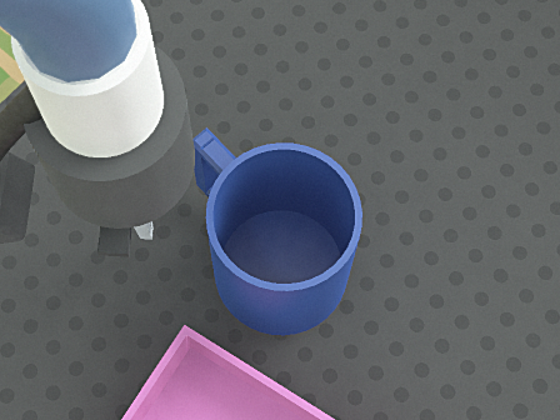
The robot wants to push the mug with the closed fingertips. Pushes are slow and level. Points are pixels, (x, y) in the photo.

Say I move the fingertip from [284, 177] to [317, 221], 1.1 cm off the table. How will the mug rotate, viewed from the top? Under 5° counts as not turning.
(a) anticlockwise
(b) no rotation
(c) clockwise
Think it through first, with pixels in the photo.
In the photo, it goes mostly down.
The center of mass is at [274, 240]. Projected to the push's height, it's at [273, 256].
The push's line passes right of the center of mass.
Pushing down, right of the center of mass, turns it clockwise.
Answer: c
